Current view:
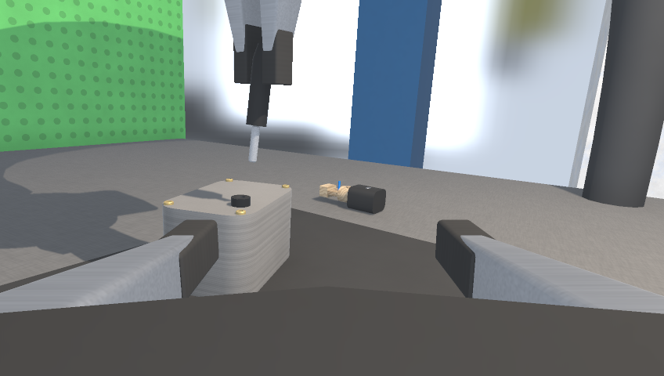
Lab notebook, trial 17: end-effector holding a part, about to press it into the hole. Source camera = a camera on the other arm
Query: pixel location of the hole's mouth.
[240, 196]
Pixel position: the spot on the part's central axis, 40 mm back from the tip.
[261, 79]
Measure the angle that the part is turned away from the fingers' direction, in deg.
7.7°
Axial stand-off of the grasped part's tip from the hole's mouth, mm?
18.1 mm
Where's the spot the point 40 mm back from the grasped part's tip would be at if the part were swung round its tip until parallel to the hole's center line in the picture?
[253, 78]
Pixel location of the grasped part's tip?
[252, 161]
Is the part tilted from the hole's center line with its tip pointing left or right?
Left
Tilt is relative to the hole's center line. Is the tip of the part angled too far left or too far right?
Too far left
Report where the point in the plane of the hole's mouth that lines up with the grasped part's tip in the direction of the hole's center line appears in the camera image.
[251, 197]
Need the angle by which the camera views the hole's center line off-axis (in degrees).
75.8°
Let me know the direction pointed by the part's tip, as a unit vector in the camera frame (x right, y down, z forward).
[-0.14, 0.98, 0.16]
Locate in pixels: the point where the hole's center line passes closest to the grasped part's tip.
[241, 161]
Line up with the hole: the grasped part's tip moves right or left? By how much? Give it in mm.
Left, 5.5 mm
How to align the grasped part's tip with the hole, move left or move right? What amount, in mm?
Left, 5.5 mm
